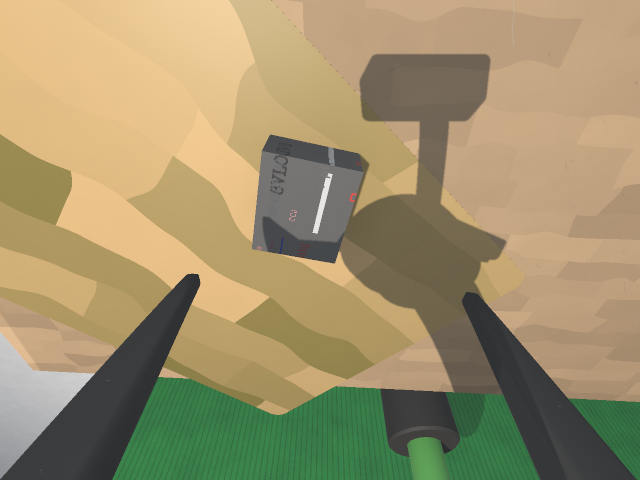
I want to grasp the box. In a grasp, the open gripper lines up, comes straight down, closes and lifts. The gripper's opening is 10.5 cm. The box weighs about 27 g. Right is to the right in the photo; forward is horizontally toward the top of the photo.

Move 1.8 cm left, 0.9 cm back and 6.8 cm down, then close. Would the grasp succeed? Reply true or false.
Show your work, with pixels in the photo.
Open fingertips: (211, 211) and (387, 224)
Their height above the table: 3.2 cm
Way in: clear.
Between the pads: nothing. They close 0.3 cm short of it.
Answer: false

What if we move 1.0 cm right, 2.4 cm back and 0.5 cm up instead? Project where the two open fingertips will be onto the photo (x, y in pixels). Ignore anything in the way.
(231, 329) and (474, 344)

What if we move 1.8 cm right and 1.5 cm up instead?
(236, 308) and (528, 327)

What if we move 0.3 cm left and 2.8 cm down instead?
(213, 238) and (435, 254)

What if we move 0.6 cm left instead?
(185, 278) and (449, 296)
